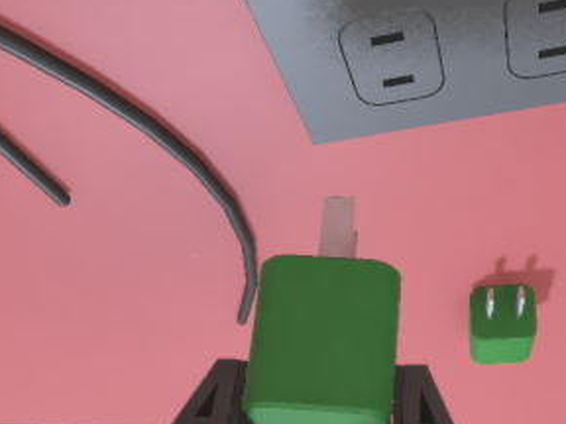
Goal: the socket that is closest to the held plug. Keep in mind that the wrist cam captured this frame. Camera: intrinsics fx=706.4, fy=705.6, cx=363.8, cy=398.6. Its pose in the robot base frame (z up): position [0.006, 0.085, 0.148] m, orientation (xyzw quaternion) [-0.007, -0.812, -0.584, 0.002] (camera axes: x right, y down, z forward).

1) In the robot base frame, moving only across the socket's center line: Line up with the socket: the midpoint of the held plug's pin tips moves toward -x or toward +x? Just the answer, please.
-x
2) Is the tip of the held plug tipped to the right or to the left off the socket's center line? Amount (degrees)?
Right, 5°
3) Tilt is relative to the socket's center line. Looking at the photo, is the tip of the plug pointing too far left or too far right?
It's pointing too far right.
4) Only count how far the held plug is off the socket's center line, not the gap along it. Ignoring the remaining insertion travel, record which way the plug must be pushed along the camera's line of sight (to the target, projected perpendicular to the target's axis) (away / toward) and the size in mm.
Toward, 1.2 mm
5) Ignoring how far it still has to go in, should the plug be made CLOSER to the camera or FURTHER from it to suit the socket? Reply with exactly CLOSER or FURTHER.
CLOSER
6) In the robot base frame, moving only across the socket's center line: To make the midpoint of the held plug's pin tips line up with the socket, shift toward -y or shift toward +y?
-y
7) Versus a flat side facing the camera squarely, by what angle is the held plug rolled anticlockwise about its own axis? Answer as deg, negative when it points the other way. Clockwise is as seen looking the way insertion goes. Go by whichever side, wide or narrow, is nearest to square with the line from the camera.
6
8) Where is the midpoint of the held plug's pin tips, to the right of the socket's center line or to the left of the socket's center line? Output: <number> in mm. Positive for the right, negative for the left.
-11.6
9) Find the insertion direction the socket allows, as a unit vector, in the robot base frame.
[0.00, 0.00, -1.00]
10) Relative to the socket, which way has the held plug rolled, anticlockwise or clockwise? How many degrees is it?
Clockwise, 12°
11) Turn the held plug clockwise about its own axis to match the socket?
No
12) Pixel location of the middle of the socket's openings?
(393, 60)
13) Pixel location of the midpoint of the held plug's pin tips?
(342, 214)
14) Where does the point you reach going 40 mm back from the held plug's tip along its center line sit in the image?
(323, 395)
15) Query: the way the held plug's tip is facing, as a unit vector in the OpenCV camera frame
[0.08, -0.95, 0.29]
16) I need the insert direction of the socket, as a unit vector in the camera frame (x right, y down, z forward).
[-0.01, -0.95, 0.32]
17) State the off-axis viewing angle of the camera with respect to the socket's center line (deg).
46°
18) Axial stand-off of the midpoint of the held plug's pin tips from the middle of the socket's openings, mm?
39.2 mm
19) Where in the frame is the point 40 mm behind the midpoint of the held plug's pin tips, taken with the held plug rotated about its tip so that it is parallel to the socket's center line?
(342, 394)
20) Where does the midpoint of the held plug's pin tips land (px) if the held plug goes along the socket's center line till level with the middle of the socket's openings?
(341, 66)
